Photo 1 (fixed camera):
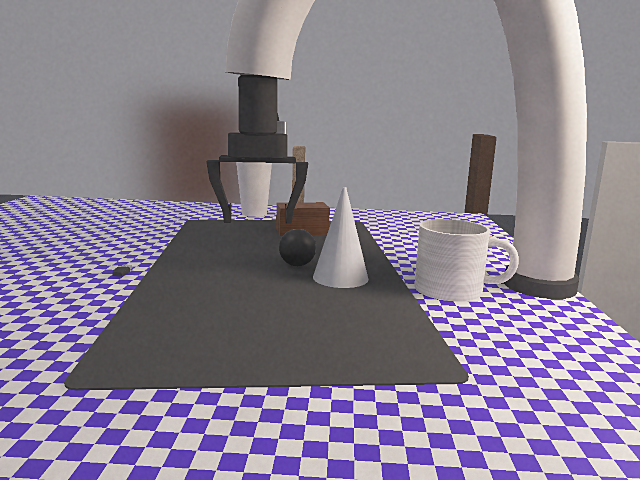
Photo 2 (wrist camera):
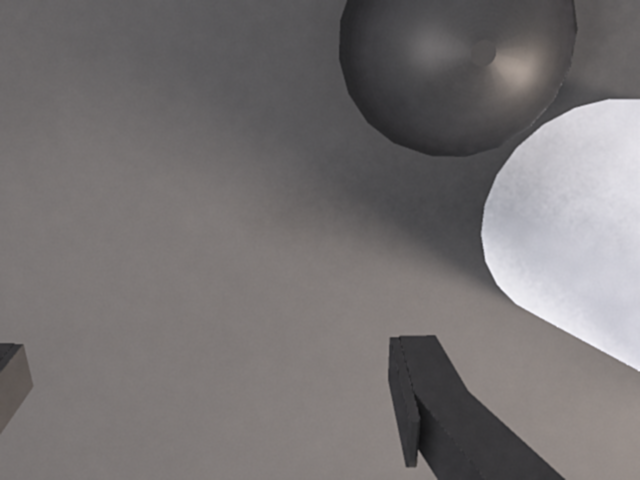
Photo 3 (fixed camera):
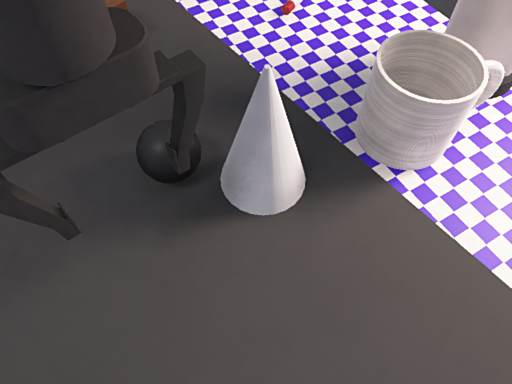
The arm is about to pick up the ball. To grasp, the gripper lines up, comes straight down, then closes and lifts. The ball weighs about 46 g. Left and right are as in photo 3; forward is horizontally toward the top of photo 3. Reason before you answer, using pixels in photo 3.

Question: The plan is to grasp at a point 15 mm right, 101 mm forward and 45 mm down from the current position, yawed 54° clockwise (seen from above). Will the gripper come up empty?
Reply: Open fingertips: (143, 116) and (217, 133)
Their height above the table: 30 mm
Way in: clear.
The fingers overlap it by 10 mm from their tips.
They only catch its edge, so the first finger pushes it aside.
Answer: Yes.
